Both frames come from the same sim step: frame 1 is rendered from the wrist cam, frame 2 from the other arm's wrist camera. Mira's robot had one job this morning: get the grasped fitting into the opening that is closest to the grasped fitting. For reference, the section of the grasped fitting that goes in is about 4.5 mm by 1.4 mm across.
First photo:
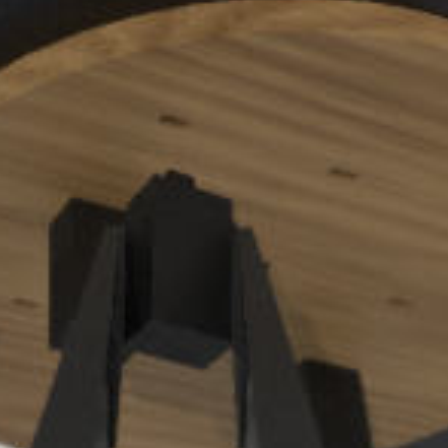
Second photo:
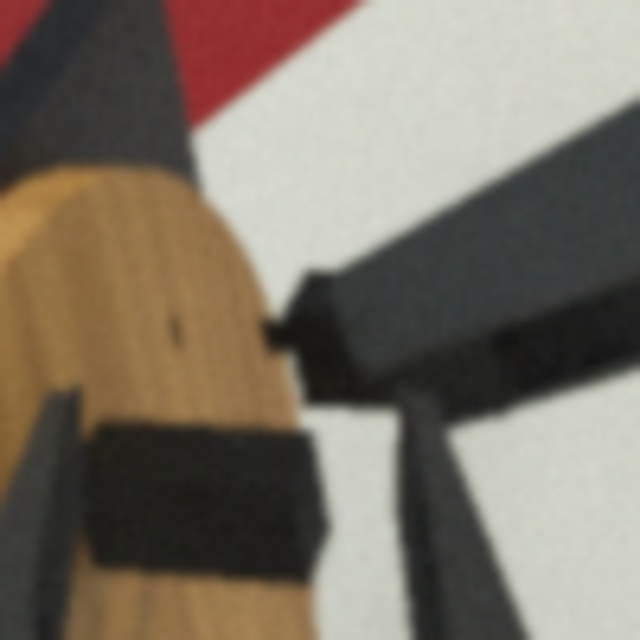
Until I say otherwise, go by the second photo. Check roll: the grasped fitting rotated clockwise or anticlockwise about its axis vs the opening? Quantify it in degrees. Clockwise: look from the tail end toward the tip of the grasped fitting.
Hard to tell from this view: somewhere between 21° clockwise and 14° anticlockwise. I'd look again from closer, or from another side.

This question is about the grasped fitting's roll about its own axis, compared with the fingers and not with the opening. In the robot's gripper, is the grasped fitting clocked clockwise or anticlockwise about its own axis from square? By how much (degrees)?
Hard to tell from this view: somewhere between 48° clockwise and 14° clockwise. A closer look or another angle would help.

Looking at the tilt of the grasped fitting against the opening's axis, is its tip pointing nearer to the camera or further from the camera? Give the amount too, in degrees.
further, 5°

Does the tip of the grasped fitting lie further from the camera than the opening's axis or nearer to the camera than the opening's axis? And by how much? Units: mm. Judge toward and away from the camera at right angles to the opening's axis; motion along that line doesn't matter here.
0 mm

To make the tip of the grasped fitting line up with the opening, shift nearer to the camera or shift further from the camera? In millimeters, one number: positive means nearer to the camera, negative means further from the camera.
0
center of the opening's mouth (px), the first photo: [174, 122]
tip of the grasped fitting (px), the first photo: [179, 175]
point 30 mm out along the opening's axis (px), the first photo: [188, 291]
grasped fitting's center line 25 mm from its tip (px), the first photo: [178, 328]
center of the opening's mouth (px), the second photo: [175, 333]
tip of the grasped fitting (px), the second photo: [264, 335]
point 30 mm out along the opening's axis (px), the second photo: [440, 344]
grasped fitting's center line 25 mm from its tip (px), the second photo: [484, 345]
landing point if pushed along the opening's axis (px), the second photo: [176, 332]
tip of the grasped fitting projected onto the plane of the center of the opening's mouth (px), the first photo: [175, 121]

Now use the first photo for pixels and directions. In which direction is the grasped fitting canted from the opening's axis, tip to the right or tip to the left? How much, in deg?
right, 4°

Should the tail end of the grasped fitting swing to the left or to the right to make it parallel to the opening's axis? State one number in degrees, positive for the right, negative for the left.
4
